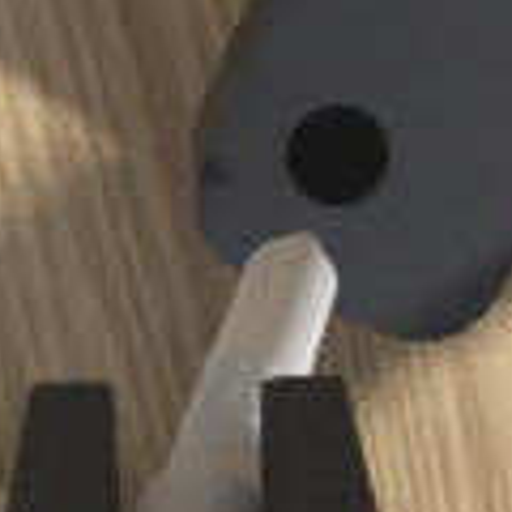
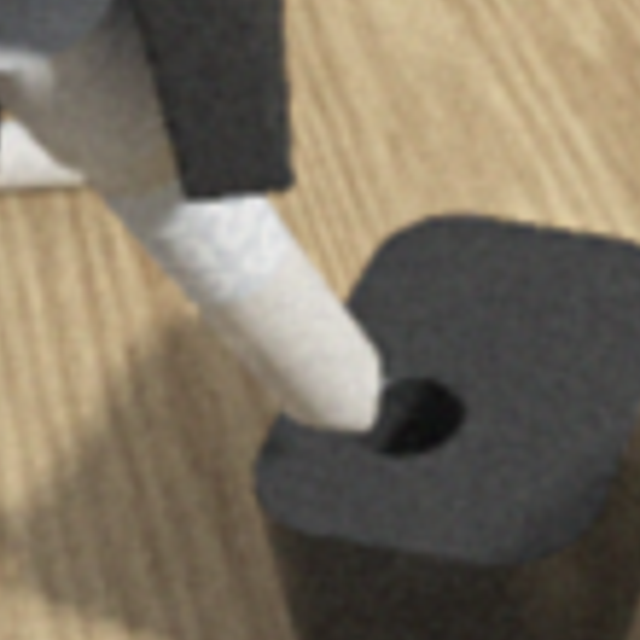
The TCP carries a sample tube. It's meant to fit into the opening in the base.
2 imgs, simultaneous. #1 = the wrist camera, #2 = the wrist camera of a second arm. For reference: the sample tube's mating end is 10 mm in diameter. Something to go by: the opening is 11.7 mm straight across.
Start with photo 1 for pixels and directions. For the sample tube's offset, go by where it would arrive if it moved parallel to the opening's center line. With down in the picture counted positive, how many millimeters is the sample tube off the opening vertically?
8 mm

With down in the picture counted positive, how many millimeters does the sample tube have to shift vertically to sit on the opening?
-8 mm

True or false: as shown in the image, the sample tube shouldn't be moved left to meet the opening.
True

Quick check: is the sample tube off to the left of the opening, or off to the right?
It's off to the left.

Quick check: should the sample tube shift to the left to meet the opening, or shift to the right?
It should shift to the right.

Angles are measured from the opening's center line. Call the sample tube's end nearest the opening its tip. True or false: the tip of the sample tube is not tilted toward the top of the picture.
False

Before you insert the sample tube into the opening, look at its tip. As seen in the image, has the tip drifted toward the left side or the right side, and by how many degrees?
The right side, 13 degrees

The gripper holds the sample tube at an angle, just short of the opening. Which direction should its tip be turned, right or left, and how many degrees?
Left, 13 degrees
